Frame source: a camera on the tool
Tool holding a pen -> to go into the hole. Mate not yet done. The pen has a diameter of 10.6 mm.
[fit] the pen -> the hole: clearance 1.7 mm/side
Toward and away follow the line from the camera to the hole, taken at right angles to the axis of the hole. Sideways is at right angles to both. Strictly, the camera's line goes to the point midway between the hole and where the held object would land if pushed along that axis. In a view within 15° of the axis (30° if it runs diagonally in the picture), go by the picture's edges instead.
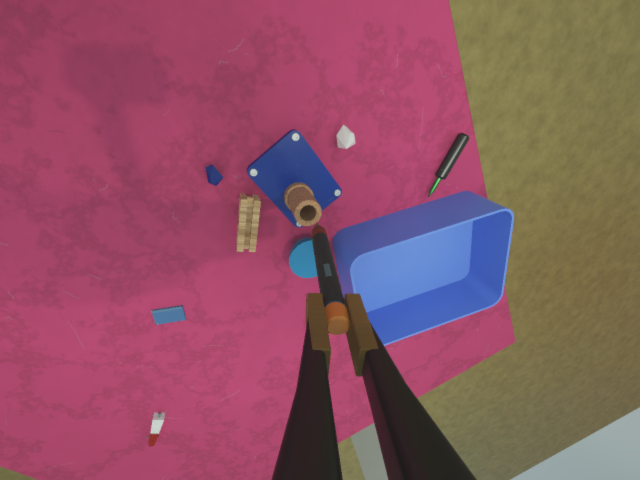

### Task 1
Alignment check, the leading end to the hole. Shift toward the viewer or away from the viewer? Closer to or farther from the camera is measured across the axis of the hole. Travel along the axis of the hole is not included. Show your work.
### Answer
Leading end at [316, 223], hole at [308, 213]
Gap along the axis ≈ 26.6 mm
Pushed straight in, it lands at [308, 210]
Its miss has a component of 2.9 px toward the viewer
Scale that way ≈ 1.1 px/mm
Offset = 2.9 / 1.1 = 2.6 mm
=> Away

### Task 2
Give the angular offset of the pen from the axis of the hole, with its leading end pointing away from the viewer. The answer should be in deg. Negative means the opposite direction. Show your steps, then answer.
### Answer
Leading end at [316, 223]
50 mm back along its center line: [323, 256]
If it were straight, that would be at [337, 257]
The difference has a component of 6.9 px toward the viewer
At about 1.38 px/mm, that's 6.9 / 1.38 = 5.0 mm
Its back end leans asin(5.0 / 50) = 6° that way, so its leading end points away from the viewer
=> 6

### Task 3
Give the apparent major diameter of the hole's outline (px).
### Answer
17 px

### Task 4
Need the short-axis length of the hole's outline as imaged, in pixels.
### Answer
15 px

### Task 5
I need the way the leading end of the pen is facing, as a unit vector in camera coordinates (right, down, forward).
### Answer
[-0.07, -0.44, 0.89]
